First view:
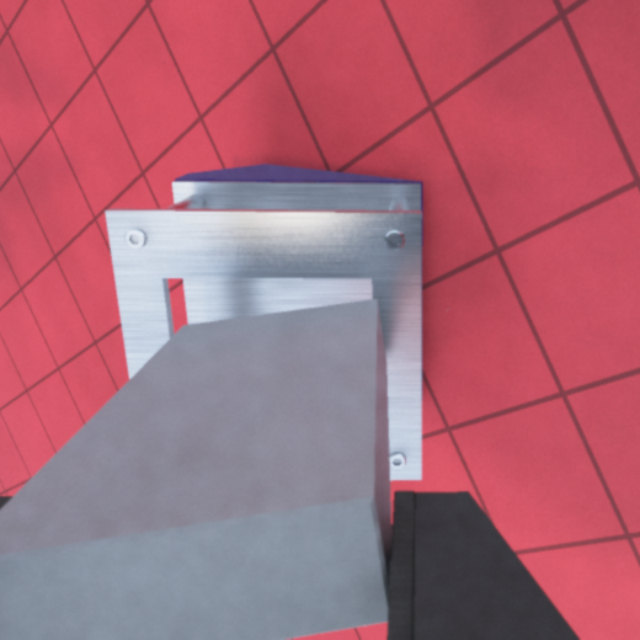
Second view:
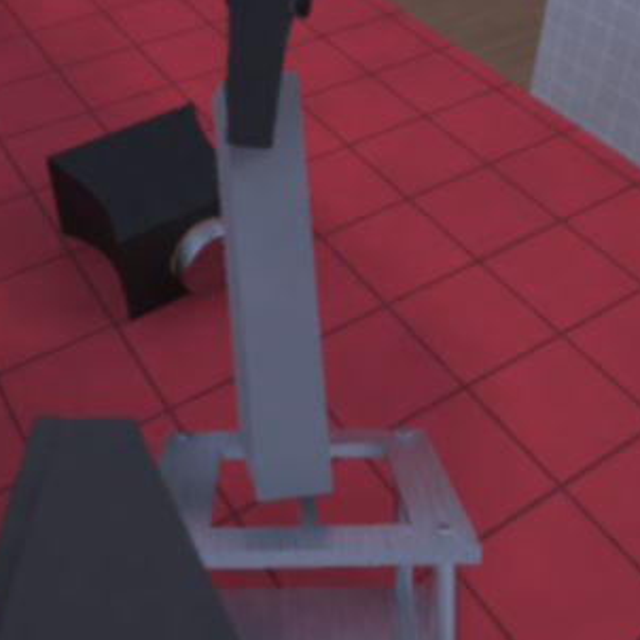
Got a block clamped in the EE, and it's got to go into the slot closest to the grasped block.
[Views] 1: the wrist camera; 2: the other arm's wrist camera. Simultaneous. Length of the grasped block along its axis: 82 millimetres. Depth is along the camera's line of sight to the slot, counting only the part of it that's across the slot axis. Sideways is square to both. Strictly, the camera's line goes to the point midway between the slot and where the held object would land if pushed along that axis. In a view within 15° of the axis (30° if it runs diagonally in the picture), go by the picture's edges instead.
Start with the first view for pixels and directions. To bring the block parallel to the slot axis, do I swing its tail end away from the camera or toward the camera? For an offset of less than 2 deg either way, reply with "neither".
Away

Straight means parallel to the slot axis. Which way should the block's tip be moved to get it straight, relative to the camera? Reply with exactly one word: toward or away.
toward

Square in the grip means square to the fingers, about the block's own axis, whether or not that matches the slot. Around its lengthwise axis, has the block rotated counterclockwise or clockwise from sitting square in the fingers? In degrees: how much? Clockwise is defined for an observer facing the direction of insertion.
Counterclockwise, 7.3 deg

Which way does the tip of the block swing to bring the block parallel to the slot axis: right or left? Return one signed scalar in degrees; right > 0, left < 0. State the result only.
0.7

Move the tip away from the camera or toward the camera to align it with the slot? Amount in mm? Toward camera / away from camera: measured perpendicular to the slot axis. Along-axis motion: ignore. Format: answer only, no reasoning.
Toward, 2.8 mm

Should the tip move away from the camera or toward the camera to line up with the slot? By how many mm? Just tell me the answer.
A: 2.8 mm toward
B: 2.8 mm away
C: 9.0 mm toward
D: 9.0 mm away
A

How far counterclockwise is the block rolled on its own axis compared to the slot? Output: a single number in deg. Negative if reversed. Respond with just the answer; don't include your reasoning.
7.2

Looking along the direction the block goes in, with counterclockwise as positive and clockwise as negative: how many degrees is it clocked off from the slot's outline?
7.2°
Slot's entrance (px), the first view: (270, 317)
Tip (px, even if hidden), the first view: (287, 344)
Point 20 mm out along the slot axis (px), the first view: (248, 353)
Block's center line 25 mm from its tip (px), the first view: (269, 386)
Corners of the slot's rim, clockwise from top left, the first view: (162, 278), (371, 278), (373, 355), (171, 356)
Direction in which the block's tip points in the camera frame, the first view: [-0.11, -0.25, 0.96]
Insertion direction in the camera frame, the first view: [-0.05, -0.32, 0.95]
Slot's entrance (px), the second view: (257, 481)
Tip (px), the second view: (282, 466)
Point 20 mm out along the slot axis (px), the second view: (255, 387)
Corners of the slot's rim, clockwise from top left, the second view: (222, 446), (296, 445), (301, 526), (207, 528)
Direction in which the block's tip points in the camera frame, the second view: [0.08, 1.00, 0.00]
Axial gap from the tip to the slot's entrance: 1.8 mm
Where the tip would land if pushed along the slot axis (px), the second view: (282, 474)
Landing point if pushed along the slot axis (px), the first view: (289, 341)

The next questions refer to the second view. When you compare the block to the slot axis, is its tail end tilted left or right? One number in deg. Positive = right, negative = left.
-3.9

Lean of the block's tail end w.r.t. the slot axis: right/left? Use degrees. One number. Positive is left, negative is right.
3.9

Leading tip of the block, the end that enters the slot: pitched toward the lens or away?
Toward the lens

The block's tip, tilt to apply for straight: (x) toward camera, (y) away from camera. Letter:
y

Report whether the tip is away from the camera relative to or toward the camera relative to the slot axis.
Away

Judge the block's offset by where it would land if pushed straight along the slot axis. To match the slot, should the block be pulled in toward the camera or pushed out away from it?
Pulled in
